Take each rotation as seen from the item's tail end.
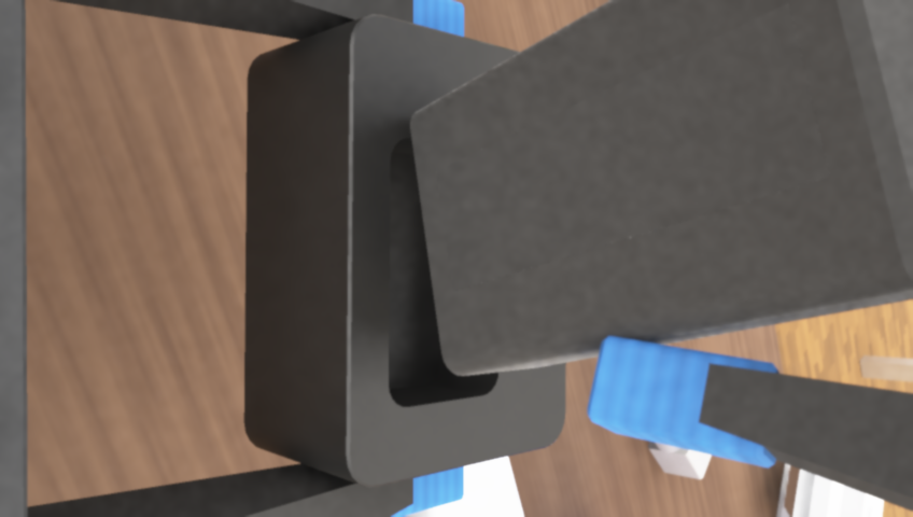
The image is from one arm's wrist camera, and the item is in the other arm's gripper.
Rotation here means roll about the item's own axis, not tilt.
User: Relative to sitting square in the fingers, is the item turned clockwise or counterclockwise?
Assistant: Counterclockwise
